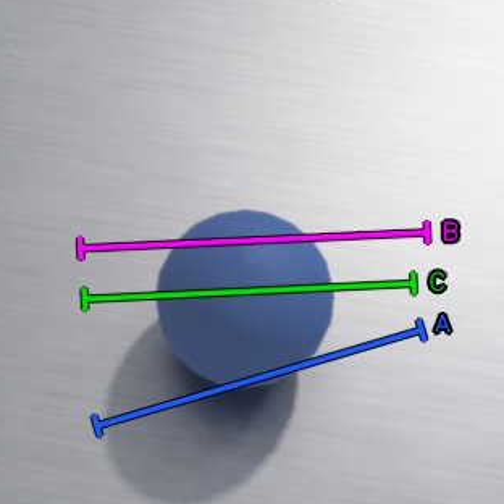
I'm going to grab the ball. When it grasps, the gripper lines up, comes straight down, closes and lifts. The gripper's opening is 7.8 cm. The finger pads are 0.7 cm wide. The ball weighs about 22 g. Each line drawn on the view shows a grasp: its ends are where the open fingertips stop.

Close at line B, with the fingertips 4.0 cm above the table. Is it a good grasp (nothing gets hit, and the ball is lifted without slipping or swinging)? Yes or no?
No
